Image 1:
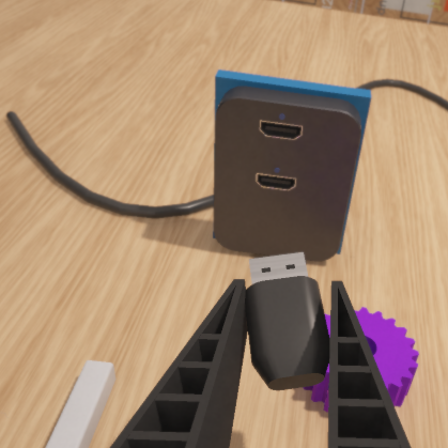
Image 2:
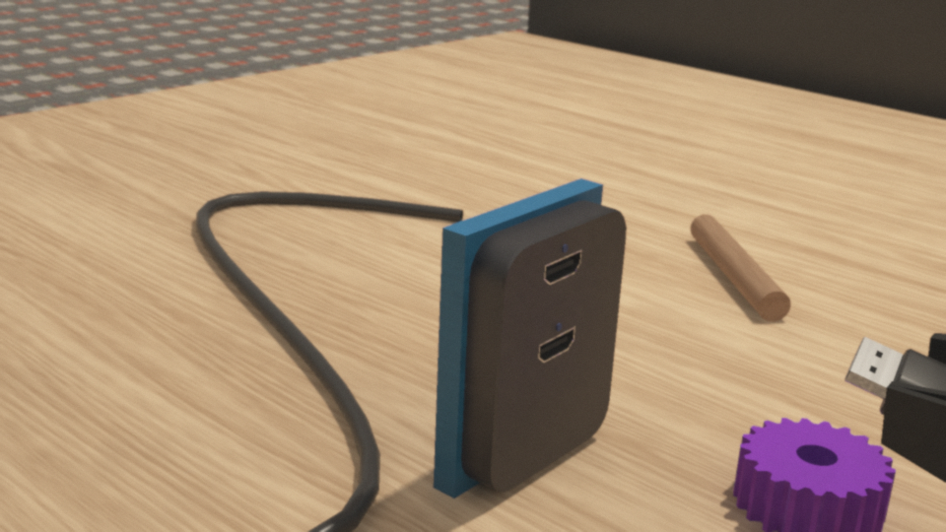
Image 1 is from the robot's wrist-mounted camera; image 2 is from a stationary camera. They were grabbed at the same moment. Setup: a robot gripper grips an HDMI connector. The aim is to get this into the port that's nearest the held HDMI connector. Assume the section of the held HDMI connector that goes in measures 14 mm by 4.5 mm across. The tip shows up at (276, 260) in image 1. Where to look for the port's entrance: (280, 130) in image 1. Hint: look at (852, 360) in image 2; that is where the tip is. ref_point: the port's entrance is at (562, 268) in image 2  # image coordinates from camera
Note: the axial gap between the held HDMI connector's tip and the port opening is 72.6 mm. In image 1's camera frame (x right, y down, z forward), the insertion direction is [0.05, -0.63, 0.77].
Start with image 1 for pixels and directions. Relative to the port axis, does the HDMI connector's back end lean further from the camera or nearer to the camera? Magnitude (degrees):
further, 14°

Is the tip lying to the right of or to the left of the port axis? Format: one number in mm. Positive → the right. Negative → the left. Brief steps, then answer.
Tip at (276, 260), port at (280, 130)
Gap along the axis ≈ 72.6 mm
Pushed straight in, it lands at (295, 136)
Its miss has a component of 15.7 px to the right
Scale that way ≈ 2.8 px/mm
Offset = 15.7 / 2.8 = 5.6 mm
Answer: 5.6

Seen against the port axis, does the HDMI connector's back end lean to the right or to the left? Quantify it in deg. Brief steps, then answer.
Tip at (276, 260)
30 mm back along its center line: (293, 365)
If it were straight, that would be at (263, 345)
The difference has a component of 34.9 px to the right
At about 4.51 px/mm, that's 34.9 / 4.51 = 7.7 mm
Its back end leans asin(7.7 / 30) = 15° that way, so its tip points to the left
Answer: right, 15°

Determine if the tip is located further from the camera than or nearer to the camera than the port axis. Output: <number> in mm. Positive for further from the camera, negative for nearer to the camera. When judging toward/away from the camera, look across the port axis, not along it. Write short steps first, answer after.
Image 1: tip at (276, 260), port at (280, 130)
Image 2: tip at (852, 360), port at (562, 268)
Let g be the gap along the axis, d the offset away from image 1's camera, and s the offset to the right in image 1
s ≈ 5.6 mm
In image 1 it looks 31.8 mm out along the axis: 0.43 g + 0.9 d - 0.03 s = 31.8
In image 2 it looks 64.8 mm out along the axis: 0.85 g + 0.2 d + 0.49 s = 64.8
Solving: g = 72.8 mm, d = 0.7 mm
Answer: 0.7

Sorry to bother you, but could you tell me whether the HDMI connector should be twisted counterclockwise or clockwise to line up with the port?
Clockwise
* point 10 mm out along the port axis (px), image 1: (278, 143)
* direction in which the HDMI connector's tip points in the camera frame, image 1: [-0.16, -0.81, 0.56]
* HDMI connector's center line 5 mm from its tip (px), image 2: (875, 371)
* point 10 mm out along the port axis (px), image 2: (596, 279)
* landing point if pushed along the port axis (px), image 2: (575, 267)
